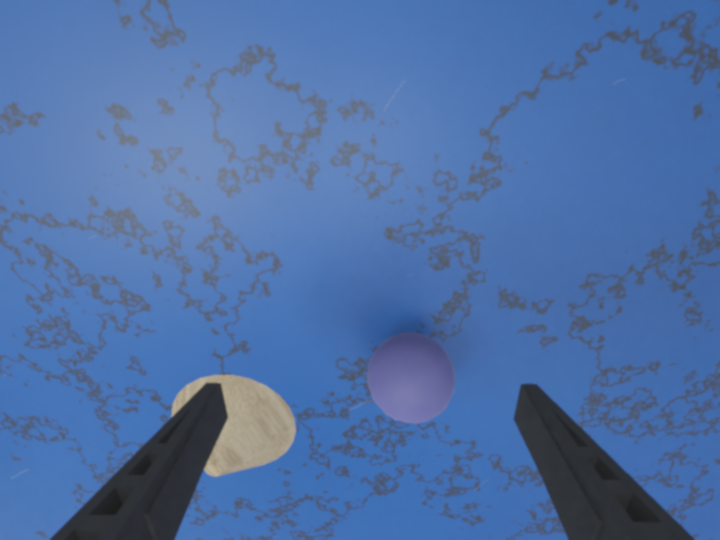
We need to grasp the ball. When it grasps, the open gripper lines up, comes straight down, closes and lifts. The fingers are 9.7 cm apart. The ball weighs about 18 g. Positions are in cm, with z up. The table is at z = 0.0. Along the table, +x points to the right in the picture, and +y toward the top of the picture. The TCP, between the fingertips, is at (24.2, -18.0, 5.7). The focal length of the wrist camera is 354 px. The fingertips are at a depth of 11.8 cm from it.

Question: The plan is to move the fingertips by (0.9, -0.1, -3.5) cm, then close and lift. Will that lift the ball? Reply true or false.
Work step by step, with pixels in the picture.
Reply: Open fingertips: (277, 342) and (506, 342)
Their height above the table: 2.1 cm
Way in: clear.
The fingers overlap it by 1.3 cm from their tips.
They meet a corner or a slope.
That's too steep for friction to hold.
Answer: false

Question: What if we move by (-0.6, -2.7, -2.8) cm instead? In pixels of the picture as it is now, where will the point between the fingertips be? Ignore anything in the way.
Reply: (354, 402)

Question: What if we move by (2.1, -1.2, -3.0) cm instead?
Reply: (417, 372)

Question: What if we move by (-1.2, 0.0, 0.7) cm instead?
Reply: (332, 415)

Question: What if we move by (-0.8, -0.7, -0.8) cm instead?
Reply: (348, 399)
